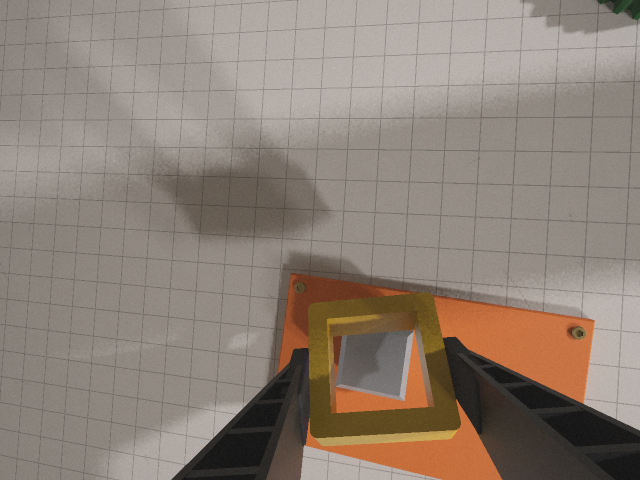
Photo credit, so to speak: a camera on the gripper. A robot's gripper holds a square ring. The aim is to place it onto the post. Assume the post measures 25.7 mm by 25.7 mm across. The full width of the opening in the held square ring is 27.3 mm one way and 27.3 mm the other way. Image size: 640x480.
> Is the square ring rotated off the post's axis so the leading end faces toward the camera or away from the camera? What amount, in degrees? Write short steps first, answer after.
Leading end at (377, 374)
10 mm back along its center line: (376, 364)
If it were straight, that would be at (375, 384)
The difference has a component of 18.2 px toward the camera
At about 3.38 px/mm, that's 18.2 / 3.38 = 5.4 mm
Its back end leans asin(5.4 / 10) = 33° that way, so its leading end points away from the camera
Answer: away, 33°
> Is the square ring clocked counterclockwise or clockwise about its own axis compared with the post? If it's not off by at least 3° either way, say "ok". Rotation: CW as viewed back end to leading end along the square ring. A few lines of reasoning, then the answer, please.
Across its leading end, its midline runs from (316, 378) to (440, 369)
Matched to the post, that would run from (318, 362) to (442, 387)
So it's rolled about 16° counterclockwise
Answer: counterclockwise
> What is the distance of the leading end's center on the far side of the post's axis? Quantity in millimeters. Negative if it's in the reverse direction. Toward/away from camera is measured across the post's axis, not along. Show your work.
Leading end at (377, 374), post at (373, 360)
Gap along the axis ≈ 19.8 mm
Pushed straight on, it lands at (381, 357)
Its miss has a component of 5.4 px toward the camera
Scale that way ≈ 2.72 px/mm
Offset = 5.4 / 2.72 = 2.0 mm
Answer: -2.0
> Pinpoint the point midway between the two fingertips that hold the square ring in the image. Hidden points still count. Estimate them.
(375, 362)
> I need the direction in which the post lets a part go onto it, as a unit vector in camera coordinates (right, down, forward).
[0.21, 0.02, 0.98]
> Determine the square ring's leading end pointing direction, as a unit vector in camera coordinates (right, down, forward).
[0.15, 0.57, 0.81]
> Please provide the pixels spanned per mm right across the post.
2.8
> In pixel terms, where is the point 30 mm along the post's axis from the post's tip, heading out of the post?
(365, 389)
